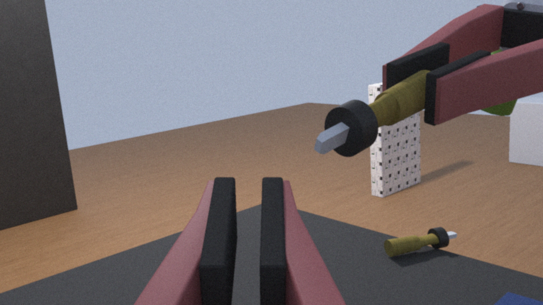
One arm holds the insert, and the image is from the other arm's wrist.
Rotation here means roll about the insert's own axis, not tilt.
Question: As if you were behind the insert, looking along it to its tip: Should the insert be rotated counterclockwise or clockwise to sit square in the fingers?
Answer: clockwise
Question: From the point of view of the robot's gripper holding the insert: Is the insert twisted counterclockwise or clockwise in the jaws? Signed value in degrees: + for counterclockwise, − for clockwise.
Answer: 19
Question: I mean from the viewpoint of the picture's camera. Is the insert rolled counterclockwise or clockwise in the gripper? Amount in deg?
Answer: clockwise, 19°
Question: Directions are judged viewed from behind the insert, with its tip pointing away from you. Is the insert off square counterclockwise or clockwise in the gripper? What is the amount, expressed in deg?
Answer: counterclockwise, 19°
